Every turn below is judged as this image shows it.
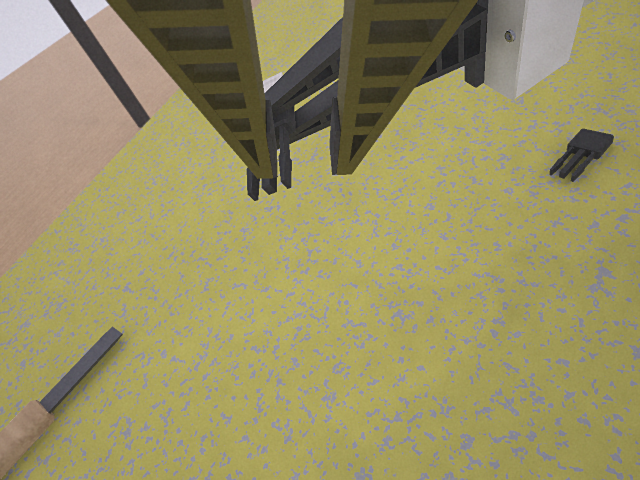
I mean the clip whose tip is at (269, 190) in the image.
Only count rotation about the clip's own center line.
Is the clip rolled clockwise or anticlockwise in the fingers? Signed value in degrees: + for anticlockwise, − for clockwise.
9
